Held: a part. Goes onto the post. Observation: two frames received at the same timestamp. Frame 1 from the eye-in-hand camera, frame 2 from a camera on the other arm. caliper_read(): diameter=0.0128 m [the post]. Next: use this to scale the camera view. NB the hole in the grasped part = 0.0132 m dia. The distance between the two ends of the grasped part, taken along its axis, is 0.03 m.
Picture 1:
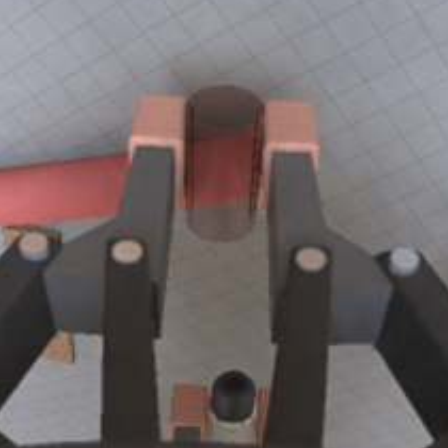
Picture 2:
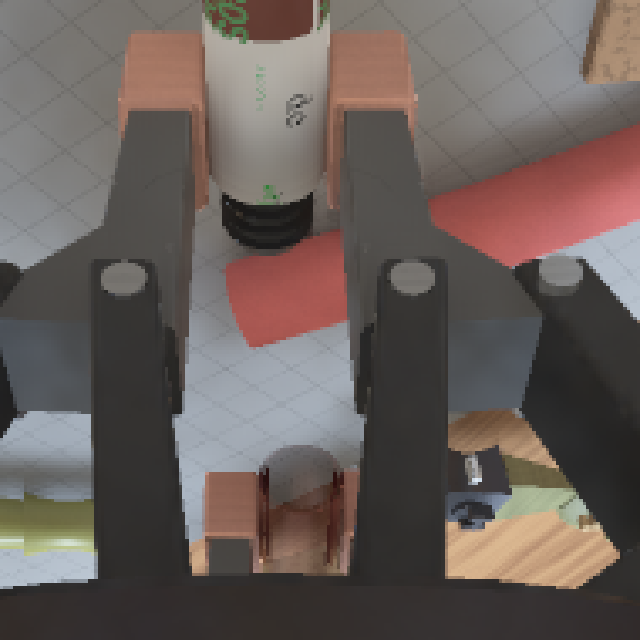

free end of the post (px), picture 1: x=234, y=384
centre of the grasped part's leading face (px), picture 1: x=220, y=217
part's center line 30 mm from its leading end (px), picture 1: x=224, y=109
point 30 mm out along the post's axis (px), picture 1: x=238, y=324
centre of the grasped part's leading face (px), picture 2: x=301, y=477
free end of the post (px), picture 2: x=267, y=230
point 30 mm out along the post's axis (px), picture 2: x=268, y=355
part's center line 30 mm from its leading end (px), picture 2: x=298, y=548
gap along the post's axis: 69.4 mm
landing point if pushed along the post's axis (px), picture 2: x=308, y=229
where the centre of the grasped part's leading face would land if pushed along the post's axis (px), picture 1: x=214, y=383
